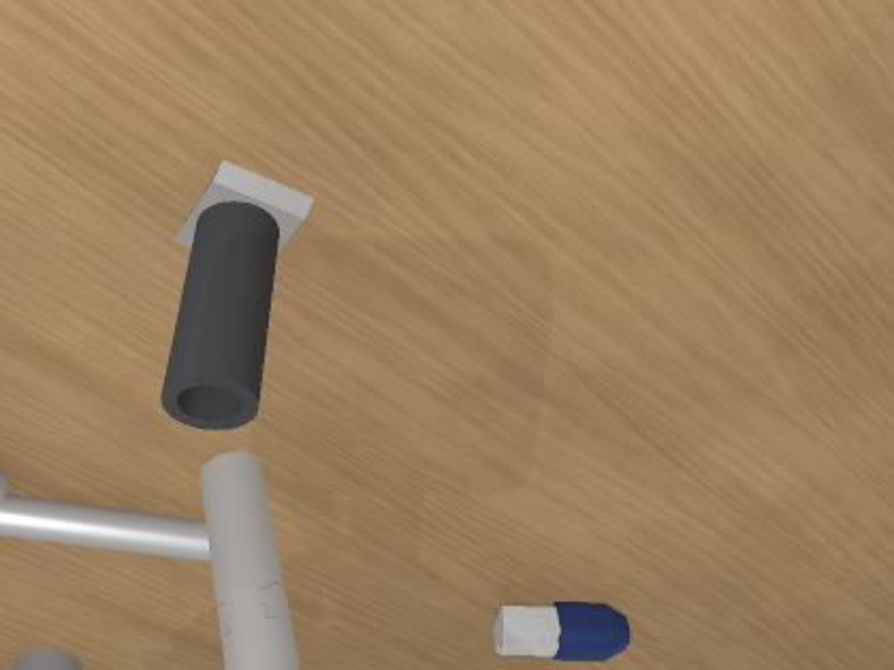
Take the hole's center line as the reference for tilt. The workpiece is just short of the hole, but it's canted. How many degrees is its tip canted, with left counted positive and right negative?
+14°
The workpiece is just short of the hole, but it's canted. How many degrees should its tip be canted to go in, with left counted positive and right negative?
-14°
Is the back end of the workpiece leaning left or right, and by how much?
Right, 14°
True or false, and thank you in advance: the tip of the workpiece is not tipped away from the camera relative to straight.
False
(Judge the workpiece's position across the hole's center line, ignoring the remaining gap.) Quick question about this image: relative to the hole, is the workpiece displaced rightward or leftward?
It's displaced rightward.
